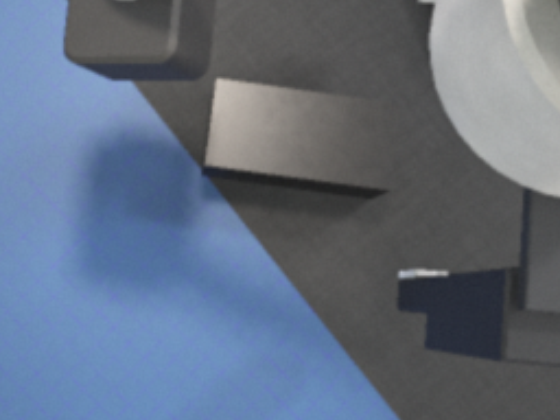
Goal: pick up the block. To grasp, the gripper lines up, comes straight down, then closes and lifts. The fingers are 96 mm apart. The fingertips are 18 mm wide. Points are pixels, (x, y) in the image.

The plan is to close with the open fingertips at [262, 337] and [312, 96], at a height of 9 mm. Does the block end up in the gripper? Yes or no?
Yes
